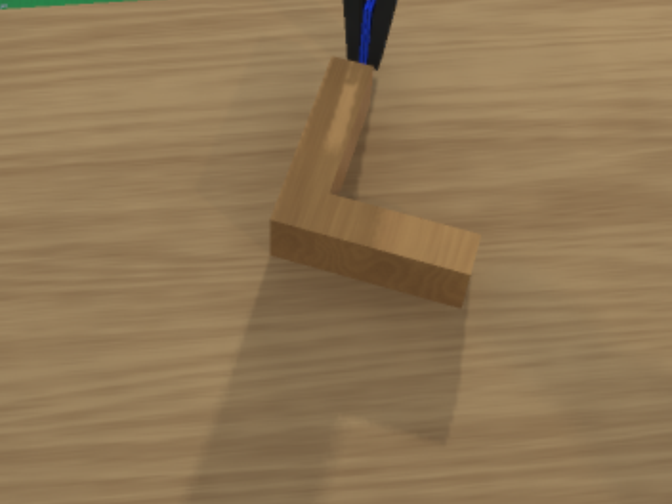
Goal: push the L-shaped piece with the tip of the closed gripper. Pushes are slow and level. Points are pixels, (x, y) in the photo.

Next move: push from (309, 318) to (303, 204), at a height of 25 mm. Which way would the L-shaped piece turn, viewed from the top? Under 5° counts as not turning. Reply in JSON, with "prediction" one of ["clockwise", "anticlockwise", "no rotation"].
{"prediction": "clockwise"}
